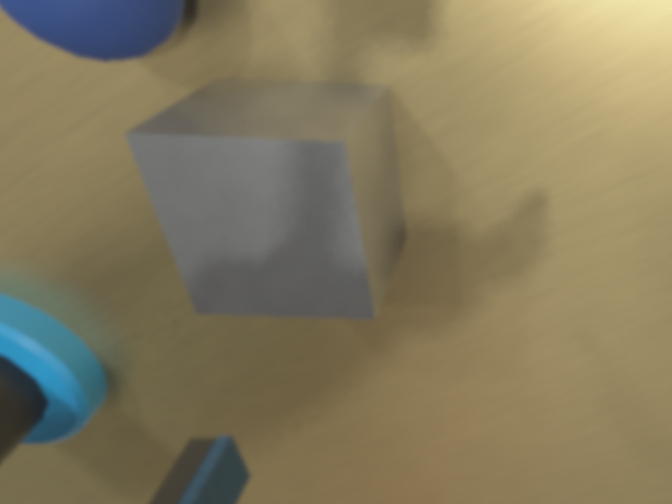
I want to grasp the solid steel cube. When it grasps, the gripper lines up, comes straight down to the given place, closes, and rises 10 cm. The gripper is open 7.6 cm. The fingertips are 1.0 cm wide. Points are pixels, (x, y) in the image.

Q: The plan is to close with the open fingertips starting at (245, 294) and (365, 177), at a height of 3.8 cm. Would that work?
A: No.
